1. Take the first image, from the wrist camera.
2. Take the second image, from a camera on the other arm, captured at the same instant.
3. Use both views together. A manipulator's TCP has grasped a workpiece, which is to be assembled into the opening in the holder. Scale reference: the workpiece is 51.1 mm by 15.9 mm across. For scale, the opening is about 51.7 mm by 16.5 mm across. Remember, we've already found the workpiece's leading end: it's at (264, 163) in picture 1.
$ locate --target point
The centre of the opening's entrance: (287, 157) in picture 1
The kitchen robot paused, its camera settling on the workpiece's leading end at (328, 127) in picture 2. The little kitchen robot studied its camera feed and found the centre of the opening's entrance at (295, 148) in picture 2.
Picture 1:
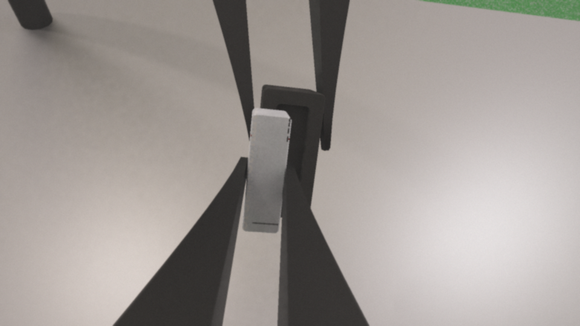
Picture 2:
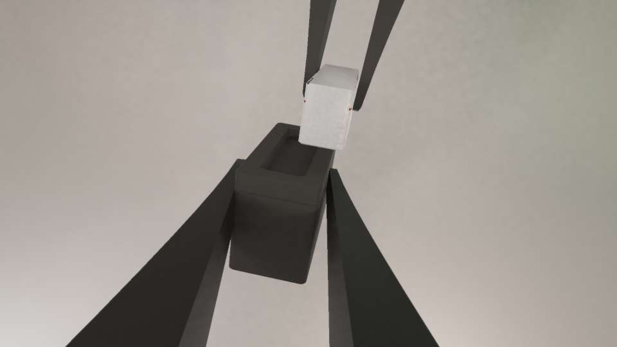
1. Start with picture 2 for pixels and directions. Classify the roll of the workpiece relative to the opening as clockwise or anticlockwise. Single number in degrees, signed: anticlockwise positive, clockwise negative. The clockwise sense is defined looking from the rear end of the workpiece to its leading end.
0

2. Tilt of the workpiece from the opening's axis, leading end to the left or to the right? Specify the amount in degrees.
0°

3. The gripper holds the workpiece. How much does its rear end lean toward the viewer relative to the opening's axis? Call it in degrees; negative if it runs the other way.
0

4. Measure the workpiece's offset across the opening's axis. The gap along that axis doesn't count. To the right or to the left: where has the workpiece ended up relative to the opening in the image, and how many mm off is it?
To the right, 11.8 mm

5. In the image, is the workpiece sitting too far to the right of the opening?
Yes

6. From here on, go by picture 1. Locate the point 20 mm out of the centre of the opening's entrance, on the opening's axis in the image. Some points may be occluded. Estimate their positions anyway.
(291, 167)

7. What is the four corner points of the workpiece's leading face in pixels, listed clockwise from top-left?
(253, 108), (286, 112), (275, 214), (244, 212)

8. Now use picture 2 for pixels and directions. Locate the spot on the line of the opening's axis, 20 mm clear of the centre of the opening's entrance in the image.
(302, 100)

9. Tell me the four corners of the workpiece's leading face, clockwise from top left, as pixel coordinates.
(318, 110), (350, 115), (342, 151), (298, 143)

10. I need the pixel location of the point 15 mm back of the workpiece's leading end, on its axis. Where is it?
(334, 90)

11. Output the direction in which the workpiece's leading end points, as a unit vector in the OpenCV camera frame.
[-0.14, 0.91, 0.39]

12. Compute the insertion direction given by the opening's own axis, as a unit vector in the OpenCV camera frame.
[-0.14, 0.91, 0.40]

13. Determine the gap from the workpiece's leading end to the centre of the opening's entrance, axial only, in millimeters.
10.7

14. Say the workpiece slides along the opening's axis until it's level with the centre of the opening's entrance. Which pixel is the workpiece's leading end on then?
(324, 152)

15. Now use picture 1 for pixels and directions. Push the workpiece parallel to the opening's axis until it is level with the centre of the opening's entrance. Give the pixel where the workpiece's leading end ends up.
(264, 158)

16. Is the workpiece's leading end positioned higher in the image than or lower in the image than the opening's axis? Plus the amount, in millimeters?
0.4 mm lower

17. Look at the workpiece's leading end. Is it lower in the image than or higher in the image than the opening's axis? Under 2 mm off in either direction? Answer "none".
none
